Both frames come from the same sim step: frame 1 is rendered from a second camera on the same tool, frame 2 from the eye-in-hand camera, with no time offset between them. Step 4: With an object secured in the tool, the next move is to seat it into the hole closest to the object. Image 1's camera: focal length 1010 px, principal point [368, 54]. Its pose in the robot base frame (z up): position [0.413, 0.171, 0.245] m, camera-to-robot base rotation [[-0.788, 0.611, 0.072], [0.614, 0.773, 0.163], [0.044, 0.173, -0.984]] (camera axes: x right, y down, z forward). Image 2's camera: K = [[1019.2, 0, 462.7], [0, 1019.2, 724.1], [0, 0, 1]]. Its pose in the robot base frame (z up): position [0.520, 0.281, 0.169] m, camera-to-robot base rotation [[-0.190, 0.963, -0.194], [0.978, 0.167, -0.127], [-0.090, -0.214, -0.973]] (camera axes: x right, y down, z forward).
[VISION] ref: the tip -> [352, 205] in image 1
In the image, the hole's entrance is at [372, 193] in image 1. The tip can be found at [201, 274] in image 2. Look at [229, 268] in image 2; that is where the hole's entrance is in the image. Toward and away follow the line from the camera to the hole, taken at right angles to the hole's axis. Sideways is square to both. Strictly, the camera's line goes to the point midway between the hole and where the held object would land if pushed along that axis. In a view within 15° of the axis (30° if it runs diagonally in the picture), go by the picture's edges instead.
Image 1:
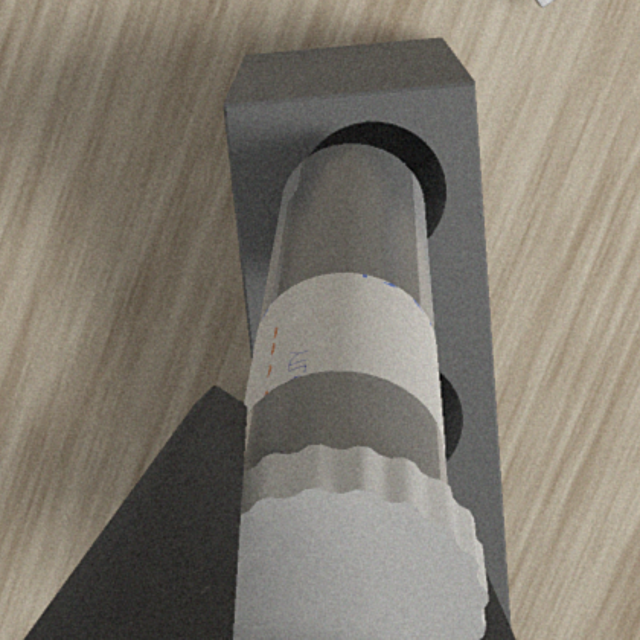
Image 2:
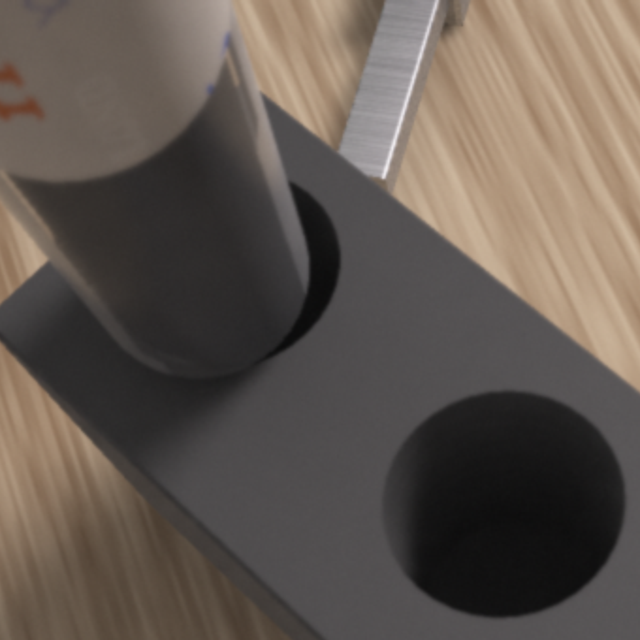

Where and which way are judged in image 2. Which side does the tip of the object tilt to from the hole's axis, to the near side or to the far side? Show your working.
If it were straight, the object would be seen about 40° from end-on
It's seen about 29° from end-on
Its back end leans 40 - 29 = 11° to the near side, so its tip points to the far side
So: Far side
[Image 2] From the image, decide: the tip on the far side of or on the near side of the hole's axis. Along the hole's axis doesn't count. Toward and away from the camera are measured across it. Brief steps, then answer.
Image 2: tip at [201, 274], hole at [229, 268]
Image 1: tip at [352, 205], hole at [372, 193]
Let g be the gap along the axis, d the offset away from image 2's camera, and s the offset to the right in image 2
s ≈ -3.5 mm
In image 2 it looks 0.8 mm out along the axis: 0.64 g + 0.77 d + 0.01 s = 0.8
In image 1 it looks 1.6 mm out along the axis: 0.31 g - 0.87 d + 0.37 s = 1.6
Solving: g = 3.7 mm, d = -2.0 mm
So: Near side
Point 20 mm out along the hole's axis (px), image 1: [377, 228]
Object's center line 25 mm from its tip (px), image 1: [349, 279]
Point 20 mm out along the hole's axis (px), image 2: [173, 150]
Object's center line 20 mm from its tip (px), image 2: [152, 183]
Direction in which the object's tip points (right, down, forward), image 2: [0.00, 0.04, 1.00]
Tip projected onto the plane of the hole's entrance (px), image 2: [211, 292]
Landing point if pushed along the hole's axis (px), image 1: [352, 199]
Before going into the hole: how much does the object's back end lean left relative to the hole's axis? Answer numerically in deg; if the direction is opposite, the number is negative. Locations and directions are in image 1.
4
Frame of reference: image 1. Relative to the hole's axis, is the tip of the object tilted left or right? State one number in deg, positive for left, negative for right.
-4
